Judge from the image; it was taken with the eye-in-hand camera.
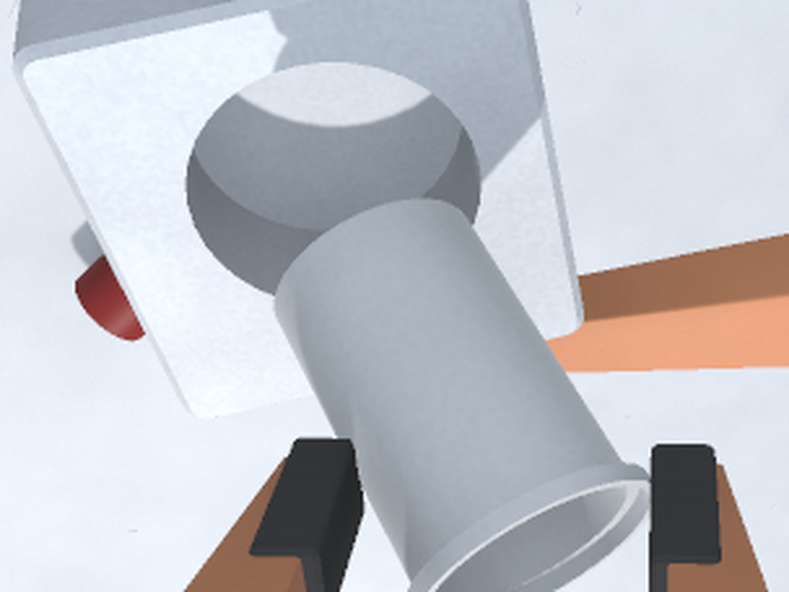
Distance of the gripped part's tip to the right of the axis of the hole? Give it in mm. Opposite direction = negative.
+2.6
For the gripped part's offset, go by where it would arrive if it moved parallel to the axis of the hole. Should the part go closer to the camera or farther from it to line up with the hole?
Closer
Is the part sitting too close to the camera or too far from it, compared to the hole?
Too far
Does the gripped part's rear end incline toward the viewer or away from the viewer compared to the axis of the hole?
away
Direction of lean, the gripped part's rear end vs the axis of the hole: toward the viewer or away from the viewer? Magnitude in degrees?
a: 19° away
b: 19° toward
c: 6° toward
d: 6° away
a
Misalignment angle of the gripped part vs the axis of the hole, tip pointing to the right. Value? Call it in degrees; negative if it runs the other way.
-18
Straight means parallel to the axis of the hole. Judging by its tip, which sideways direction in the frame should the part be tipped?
Right
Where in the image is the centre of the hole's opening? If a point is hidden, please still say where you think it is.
(337, 193)
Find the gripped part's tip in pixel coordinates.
(374, 272)
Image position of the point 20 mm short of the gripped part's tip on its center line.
(461, 423)
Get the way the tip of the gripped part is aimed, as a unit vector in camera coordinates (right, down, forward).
[-0.50, -0.82, 0.29]
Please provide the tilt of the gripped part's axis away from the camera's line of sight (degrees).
60
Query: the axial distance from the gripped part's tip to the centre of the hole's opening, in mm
9.7
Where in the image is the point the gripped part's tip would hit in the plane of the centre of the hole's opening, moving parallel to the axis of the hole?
(366, 217)
